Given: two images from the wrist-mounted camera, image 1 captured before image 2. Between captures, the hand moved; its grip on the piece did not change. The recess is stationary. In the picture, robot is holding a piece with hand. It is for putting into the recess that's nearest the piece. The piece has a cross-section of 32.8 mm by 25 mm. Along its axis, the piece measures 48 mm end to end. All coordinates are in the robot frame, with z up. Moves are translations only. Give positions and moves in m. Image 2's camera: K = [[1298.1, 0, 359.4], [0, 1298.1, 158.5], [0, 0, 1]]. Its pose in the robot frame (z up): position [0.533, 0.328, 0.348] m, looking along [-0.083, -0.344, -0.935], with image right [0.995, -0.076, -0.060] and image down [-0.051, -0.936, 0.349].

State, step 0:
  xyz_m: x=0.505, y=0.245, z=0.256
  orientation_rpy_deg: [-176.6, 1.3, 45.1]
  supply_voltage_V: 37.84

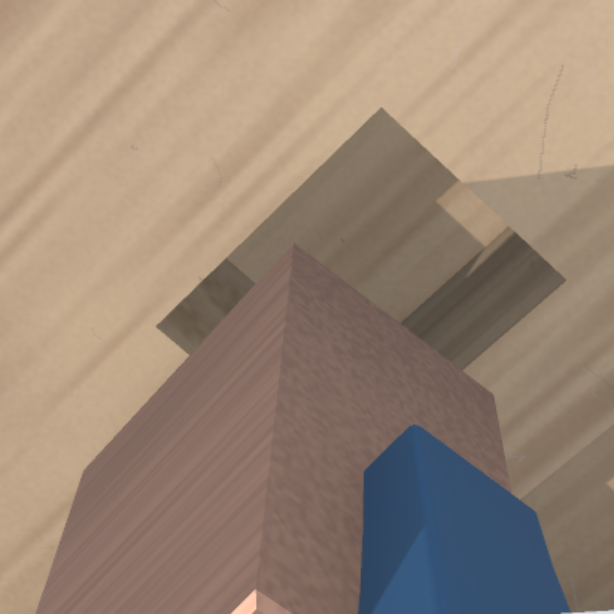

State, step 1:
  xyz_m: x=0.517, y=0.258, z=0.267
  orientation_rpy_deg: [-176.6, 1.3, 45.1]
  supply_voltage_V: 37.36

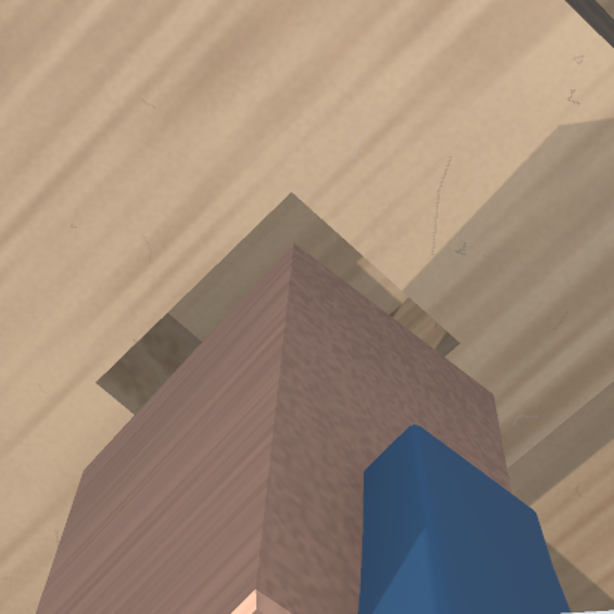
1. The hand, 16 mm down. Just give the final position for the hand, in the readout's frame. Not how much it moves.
x=0.517, y=0.258, z=0.251
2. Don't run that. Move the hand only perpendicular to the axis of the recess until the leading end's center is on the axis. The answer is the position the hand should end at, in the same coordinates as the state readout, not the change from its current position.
x=0.513, y=0.255, z=0.267
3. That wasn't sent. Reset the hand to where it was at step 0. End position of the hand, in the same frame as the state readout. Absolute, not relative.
x=0.505, y=0.245, z=0.256
